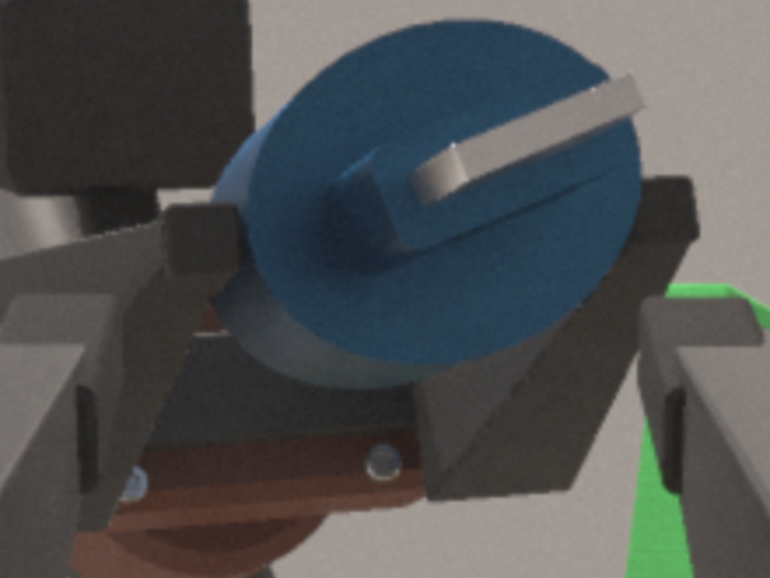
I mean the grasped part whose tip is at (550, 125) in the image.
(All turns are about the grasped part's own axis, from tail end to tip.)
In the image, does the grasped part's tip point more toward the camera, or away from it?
Toward
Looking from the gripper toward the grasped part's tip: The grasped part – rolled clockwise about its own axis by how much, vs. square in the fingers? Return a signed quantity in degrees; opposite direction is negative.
19
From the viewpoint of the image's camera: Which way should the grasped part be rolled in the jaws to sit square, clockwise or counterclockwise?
Clockwise
